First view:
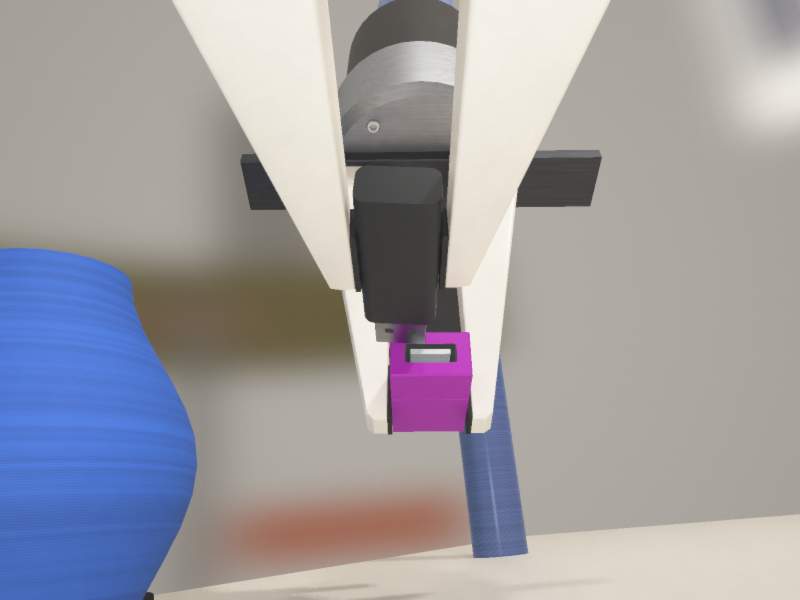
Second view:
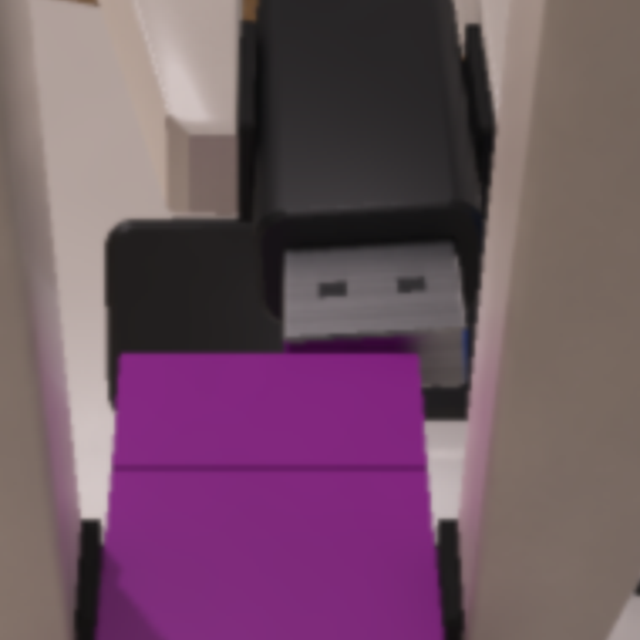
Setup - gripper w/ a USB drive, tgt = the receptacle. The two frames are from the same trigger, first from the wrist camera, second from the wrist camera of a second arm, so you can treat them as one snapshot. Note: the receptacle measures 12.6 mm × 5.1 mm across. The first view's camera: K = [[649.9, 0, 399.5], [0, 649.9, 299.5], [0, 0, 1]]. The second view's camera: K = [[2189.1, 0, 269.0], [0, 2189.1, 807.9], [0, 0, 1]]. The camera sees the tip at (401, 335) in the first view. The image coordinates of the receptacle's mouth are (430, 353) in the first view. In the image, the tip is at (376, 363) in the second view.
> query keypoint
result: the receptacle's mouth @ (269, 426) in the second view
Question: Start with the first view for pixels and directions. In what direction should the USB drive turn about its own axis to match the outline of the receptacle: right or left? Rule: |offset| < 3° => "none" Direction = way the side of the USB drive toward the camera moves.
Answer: Right

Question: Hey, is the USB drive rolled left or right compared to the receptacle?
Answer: Left

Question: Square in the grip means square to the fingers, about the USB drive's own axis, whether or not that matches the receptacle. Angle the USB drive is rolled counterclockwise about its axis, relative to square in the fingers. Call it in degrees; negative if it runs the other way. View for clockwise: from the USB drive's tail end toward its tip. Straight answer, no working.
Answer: -5

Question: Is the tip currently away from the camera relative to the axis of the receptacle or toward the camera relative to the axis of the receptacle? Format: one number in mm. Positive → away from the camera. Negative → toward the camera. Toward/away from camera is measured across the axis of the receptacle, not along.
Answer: 5
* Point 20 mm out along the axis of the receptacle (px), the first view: (433, 307)
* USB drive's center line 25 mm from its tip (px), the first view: (399, 274)
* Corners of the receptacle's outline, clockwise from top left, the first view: (404, 344), (456, 343), (457, 362), (404, 362)
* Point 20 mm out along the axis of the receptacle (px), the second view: (269, 270)
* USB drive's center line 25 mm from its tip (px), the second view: (364, 175)
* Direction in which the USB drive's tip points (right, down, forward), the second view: [0.00, 0.70, -0.71]
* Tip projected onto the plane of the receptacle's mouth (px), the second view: (376, 364)
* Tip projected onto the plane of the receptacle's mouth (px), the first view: (401, 335)

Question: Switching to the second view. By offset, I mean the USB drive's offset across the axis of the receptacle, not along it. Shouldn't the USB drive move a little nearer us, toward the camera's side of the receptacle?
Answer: No

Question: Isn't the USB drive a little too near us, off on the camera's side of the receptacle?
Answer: Yes
